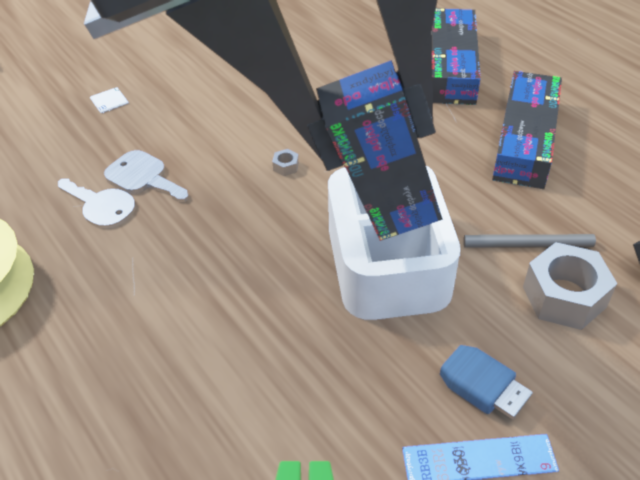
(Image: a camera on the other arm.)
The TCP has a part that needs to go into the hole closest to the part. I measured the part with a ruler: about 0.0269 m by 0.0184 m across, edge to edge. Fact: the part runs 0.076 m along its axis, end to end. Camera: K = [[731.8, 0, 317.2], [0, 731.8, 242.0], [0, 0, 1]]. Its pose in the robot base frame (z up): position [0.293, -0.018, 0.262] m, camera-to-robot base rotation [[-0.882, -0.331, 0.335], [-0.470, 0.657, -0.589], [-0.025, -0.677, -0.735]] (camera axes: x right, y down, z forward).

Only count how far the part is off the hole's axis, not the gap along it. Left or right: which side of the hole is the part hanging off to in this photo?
right
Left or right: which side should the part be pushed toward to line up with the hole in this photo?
left
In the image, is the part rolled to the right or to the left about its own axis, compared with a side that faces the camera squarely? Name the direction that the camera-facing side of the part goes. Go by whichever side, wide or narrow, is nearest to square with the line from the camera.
left
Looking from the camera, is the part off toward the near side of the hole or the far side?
Near side
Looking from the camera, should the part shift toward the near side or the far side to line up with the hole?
Far side
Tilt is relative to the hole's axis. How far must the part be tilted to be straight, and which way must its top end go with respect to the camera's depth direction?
14 degrees, top end away from the camera
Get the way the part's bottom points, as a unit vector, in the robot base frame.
[-0.15, -0.31, -0.94]
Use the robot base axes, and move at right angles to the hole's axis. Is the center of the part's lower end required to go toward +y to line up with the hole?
no
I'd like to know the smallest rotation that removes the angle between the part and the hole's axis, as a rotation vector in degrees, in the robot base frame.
[18, -9, 0]
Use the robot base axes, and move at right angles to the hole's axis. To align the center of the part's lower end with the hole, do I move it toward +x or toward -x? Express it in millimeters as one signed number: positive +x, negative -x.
+1.6
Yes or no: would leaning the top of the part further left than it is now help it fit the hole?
no
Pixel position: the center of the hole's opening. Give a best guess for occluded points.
(402, 236)
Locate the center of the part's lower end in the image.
(405, 212)
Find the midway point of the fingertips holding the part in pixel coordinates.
(378, 143)
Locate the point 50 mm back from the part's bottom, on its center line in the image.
(377, 140)
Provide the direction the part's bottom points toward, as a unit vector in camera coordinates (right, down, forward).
[0.30, 0.49, 0.82]
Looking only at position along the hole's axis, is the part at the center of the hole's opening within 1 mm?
no
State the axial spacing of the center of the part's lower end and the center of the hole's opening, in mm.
17.4 mm
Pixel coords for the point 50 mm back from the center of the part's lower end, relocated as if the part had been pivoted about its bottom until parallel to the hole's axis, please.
(414, 115)
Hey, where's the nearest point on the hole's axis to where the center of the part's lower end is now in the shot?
(404, 208)
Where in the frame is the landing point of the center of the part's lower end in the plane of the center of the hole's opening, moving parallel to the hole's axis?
(403, 241)
